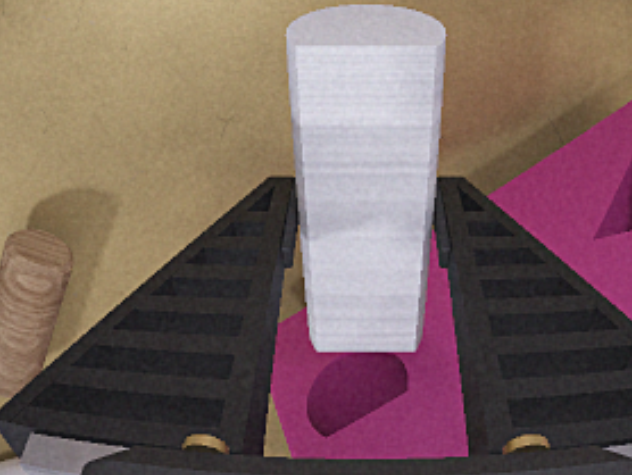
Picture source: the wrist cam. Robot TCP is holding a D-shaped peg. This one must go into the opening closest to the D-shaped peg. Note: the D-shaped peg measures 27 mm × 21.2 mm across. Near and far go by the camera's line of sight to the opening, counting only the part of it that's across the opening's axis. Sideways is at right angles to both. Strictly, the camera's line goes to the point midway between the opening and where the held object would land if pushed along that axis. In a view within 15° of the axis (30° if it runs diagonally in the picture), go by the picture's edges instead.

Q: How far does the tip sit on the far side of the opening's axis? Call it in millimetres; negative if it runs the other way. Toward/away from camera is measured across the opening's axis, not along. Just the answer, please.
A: 5
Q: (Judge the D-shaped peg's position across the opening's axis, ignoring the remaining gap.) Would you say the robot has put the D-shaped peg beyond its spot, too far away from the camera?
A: Yes
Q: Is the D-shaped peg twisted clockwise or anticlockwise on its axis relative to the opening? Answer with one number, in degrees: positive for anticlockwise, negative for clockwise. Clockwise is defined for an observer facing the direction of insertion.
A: -21
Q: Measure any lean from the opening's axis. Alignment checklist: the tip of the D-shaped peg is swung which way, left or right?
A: left
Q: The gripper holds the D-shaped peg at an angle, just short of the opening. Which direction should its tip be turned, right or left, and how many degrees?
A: Right, 21 degrees
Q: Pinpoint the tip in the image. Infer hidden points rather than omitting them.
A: [366, 326]
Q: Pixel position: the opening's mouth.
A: [356, 392]
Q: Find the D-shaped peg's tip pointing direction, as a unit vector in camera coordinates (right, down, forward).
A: [0.00, 0.84, 0.54]
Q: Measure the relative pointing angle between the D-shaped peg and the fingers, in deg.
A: 90
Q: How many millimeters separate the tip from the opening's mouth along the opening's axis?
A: 12 mm
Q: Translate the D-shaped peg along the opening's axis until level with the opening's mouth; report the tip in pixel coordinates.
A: [385, 354]
